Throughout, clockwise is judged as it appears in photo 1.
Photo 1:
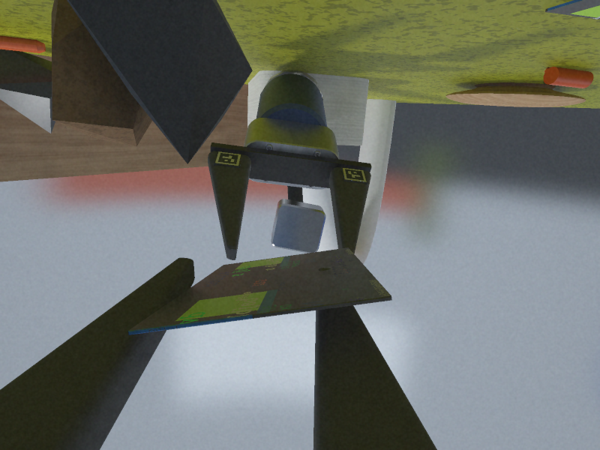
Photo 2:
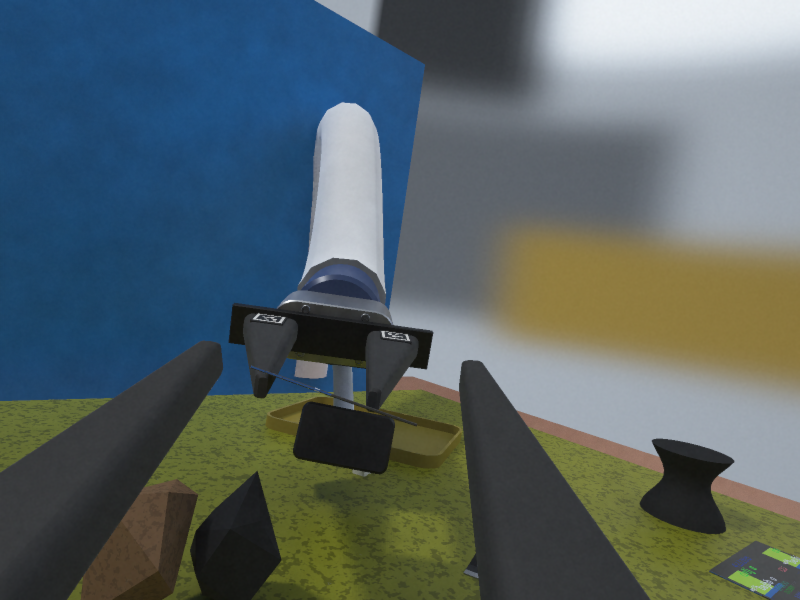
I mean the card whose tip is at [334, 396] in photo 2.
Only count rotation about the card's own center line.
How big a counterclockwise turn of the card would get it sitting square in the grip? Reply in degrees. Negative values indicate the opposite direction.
-12
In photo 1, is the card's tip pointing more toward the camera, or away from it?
Away
